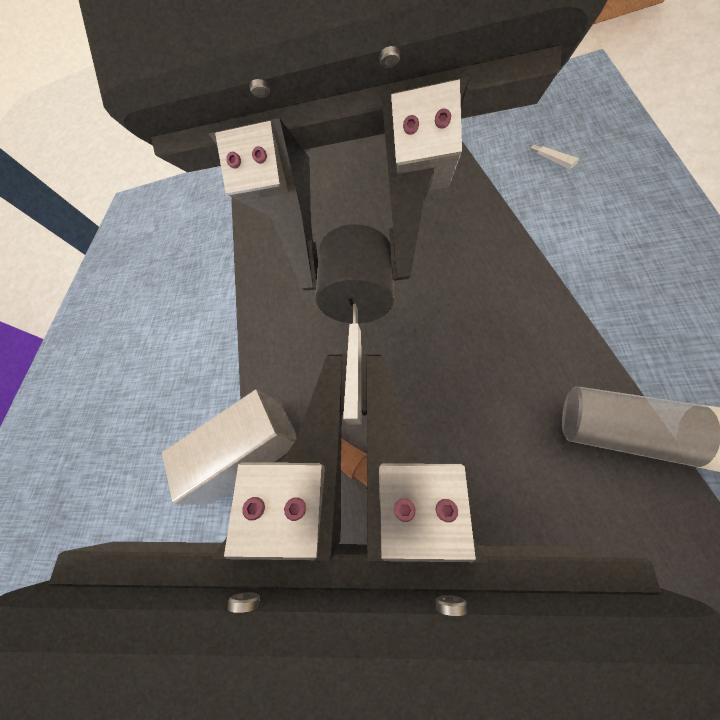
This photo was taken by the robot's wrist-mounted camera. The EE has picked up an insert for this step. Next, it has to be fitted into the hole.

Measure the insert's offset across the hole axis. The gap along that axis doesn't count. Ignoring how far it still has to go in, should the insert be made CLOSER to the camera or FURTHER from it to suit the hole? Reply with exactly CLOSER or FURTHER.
FURTHER

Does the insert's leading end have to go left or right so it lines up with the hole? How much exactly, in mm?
Left, 1.4 mm

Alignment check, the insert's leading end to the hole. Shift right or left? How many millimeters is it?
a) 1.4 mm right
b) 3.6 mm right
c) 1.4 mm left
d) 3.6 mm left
c

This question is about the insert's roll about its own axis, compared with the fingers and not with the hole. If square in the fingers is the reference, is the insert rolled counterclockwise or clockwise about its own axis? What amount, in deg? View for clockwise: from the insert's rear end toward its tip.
Can't tell exactly from this view: probably between 16° clockwise and 19° counterclockwise. I'd look again from closer, or from another side.

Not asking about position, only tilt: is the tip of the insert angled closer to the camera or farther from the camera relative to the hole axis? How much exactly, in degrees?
0°

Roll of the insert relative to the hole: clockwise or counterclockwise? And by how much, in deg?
Hard to tell from this view: somewhere between 11° clockwise and 24° counterclockwise. A closer look or another angle would help.

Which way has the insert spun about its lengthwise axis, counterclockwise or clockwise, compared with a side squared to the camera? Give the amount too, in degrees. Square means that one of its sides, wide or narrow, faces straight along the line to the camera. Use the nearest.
Can't tell exactly from this view: probably between 13° clockwise and 22° counterclockwise. I'd look again from closer, or from another side.
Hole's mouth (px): (351, 302)
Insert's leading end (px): (355, 307)
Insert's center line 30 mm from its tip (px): (353, 403)
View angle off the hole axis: 55°
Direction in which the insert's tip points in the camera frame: [0.01, -0.91, 0.41]
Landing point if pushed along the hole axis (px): (356, 292)
